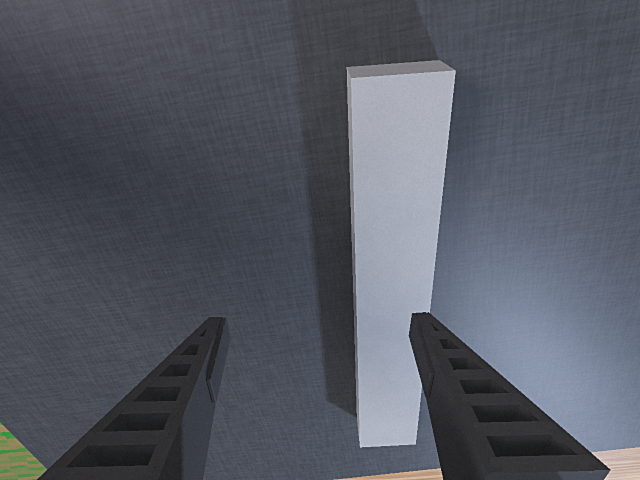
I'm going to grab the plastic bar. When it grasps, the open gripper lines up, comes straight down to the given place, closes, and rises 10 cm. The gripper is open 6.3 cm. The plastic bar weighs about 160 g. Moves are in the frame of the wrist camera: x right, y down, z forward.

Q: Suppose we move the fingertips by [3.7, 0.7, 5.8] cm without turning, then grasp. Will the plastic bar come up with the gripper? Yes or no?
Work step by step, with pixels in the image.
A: Open fingertips: [331, 316] and [459, 314]
Their height above the table: 2.4 cm
Way in: clear.
Between the pads: nothing. They close 0.3 cm short of it.
Answer: No
